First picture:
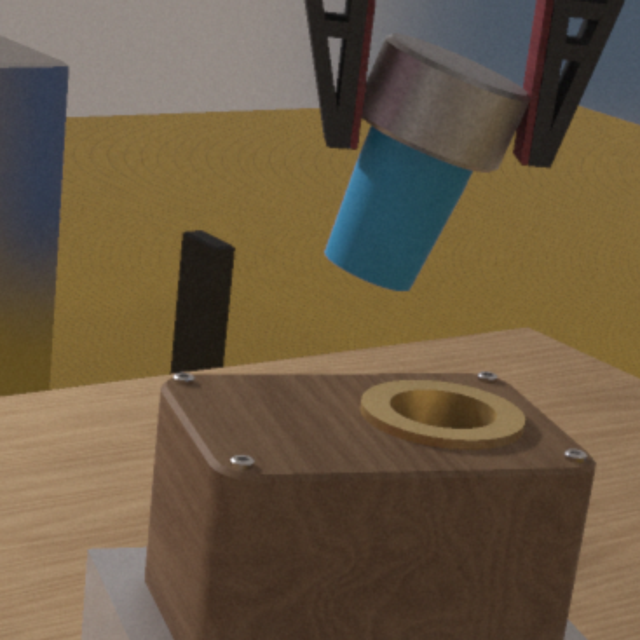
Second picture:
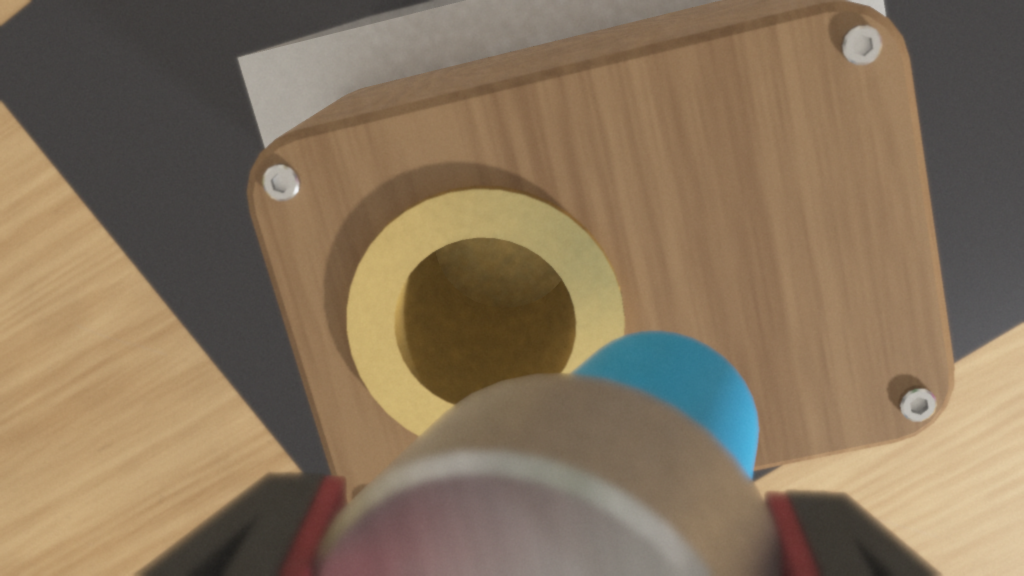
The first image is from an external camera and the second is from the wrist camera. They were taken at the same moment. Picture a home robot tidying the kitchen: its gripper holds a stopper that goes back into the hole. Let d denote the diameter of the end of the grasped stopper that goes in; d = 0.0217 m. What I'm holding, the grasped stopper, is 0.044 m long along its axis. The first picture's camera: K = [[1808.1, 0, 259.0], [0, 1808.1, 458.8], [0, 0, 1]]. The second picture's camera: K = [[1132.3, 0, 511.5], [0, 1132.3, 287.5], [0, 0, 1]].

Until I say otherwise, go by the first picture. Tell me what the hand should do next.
Swing the stopper's back end 16 degrees to the left and 2 degrees toward the viewer, pivoting on its tip. Move the stopper 19 mm to the right and 3 mm away from the viewer. Then push it straight in.
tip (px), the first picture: (367, 270)
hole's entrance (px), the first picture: (443, 408)
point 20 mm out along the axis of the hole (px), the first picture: (456, 317)
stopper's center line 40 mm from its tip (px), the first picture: (450, 84)
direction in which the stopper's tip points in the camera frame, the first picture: [-0.38, 0.86, 0.34]
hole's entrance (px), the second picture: (484, 326)
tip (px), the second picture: (661, 422)
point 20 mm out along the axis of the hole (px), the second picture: (471, 385)
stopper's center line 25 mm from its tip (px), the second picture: (593, 540)
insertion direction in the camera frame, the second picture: [0.05, -0.28, 0.96]
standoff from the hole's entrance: 28 mm
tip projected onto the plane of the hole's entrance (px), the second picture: (643, 330)
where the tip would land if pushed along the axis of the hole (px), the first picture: (350, 401)
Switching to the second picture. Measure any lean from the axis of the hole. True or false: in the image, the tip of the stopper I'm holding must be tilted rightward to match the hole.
False
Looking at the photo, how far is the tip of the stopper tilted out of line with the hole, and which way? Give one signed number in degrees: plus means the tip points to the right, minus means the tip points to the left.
17°
